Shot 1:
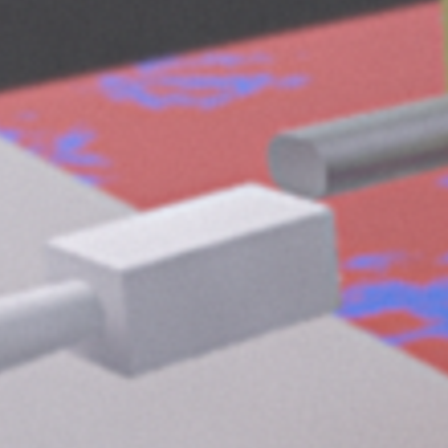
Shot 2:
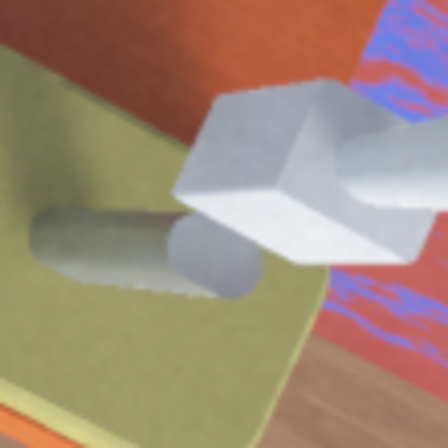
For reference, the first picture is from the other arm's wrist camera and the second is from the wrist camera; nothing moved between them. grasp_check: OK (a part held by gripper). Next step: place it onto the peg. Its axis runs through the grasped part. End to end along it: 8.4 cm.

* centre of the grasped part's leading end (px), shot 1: (295, 245)
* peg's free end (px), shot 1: (296, 167)
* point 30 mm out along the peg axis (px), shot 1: (37, 228)
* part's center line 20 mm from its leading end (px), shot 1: (129, 295)
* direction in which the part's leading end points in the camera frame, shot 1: [0.82, -0.15, 0.55]
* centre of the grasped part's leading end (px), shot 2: (258, 178)
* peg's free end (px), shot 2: (215, 255)
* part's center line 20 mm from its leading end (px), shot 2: (346, 172)
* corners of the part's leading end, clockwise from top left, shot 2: (217, 91), (345, 162), (298, 264), (169, 195)
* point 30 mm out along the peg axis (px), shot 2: (344, 265)
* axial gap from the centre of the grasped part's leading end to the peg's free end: 0.3 mm
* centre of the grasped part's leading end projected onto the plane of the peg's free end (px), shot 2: (257, 178)
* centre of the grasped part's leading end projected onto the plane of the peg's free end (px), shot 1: (298, 245)
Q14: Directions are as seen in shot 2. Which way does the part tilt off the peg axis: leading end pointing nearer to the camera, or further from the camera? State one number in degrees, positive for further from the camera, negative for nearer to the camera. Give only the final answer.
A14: -1
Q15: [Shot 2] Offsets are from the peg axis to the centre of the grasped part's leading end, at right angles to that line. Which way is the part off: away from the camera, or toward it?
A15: away
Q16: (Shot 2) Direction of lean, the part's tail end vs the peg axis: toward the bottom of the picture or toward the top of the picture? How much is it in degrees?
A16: 2 degrees up
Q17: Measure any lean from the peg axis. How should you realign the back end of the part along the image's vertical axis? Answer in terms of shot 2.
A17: Tilt it down
